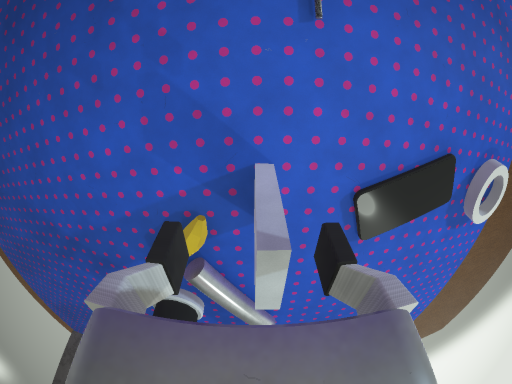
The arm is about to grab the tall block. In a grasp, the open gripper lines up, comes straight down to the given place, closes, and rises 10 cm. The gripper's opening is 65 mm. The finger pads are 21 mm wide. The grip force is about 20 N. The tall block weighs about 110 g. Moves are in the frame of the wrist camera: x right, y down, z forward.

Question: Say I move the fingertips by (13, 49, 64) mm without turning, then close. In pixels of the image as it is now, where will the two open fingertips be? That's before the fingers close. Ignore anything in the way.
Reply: (229, 281) and (308, 280)

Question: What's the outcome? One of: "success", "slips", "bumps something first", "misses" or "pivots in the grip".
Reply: success
